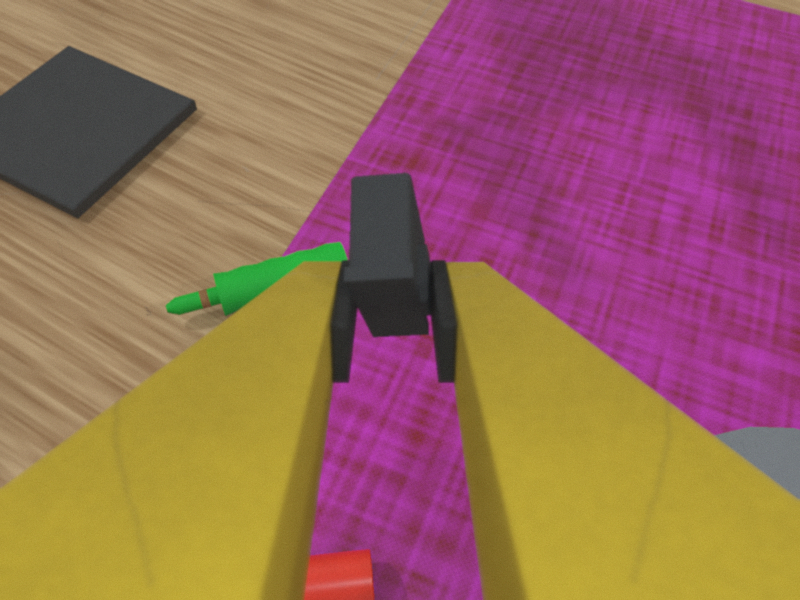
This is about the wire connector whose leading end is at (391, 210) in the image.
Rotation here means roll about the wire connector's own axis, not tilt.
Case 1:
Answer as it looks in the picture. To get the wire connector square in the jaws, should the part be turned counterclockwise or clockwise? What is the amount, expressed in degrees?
Clockwise, 8°
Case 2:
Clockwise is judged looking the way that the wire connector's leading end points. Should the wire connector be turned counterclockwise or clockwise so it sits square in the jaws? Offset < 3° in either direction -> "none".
Clockwise
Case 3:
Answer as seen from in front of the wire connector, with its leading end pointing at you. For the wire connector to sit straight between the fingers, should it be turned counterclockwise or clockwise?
Counterclockwise
